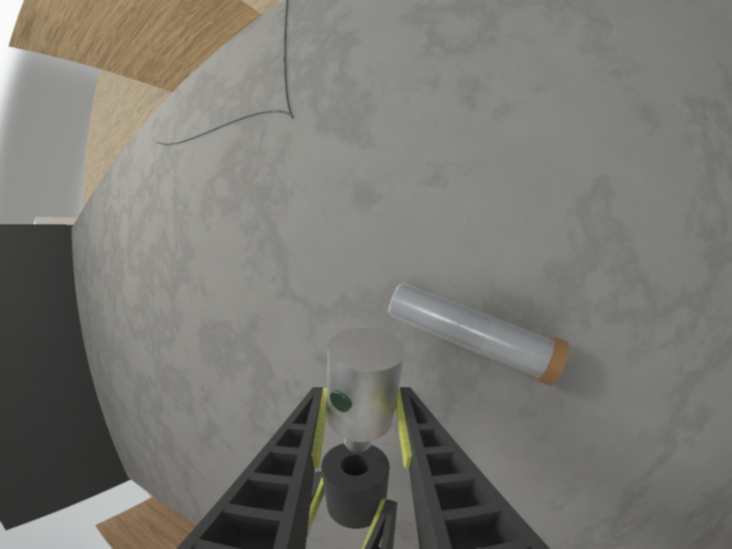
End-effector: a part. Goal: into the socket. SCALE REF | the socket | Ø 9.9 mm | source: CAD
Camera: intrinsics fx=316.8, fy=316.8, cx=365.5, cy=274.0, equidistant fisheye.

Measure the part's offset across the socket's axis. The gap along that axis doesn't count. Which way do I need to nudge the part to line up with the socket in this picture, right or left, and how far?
Left, 1 mm
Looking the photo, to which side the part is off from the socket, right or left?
Right
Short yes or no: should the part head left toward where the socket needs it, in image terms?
Yes
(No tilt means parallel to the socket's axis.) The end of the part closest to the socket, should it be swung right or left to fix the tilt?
It should be swung right.
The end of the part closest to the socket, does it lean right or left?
It leans left.
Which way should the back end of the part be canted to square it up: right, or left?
It should be canted left.
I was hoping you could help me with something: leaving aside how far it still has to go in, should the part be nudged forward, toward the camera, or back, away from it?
forward
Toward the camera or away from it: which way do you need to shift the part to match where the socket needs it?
Toward
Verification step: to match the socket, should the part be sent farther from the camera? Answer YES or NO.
NO
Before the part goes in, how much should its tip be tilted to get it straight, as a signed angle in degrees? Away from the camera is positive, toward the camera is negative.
-3.8°
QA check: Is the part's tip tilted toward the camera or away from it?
The tip is tilted 3.8° away from the camera.
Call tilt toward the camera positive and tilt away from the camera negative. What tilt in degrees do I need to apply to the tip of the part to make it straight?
+3.8°
